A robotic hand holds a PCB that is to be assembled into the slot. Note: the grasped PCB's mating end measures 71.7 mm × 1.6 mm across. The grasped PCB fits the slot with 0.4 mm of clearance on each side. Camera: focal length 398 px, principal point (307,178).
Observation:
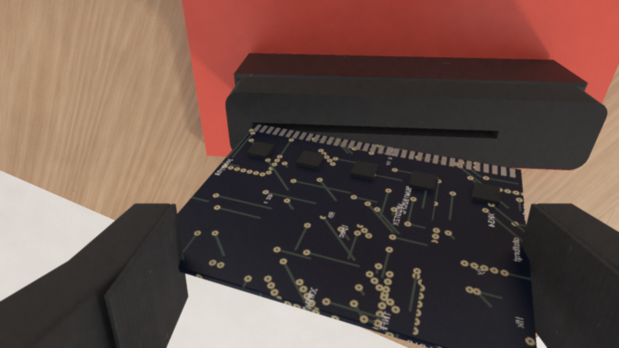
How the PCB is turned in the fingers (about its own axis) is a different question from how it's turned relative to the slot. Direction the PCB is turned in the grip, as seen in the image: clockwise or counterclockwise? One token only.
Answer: counterclockwise
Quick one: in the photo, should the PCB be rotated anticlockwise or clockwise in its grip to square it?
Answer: It should be rotated clockwise in its grip.
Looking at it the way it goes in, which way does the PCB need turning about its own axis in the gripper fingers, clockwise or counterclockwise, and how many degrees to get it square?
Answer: 2° clockwise
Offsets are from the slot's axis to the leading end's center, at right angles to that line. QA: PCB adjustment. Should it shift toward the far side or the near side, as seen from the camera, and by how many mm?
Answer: Far side, 1.0 mm
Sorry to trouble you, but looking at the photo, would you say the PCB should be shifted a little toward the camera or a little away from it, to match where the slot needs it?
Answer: away
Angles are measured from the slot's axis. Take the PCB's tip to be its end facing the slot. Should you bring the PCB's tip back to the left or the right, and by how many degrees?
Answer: The left, 16°
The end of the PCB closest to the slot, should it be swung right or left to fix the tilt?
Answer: It should be swung left.
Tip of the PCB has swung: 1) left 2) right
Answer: 2
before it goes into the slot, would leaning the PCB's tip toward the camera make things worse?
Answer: yes
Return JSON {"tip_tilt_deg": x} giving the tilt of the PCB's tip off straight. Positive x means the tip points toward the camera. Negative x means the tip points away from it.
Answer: {"tip_tilt_deg": 3}
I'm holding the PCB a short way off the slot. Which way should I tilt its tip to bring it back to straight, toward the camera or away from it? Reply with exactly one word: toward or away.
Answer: away
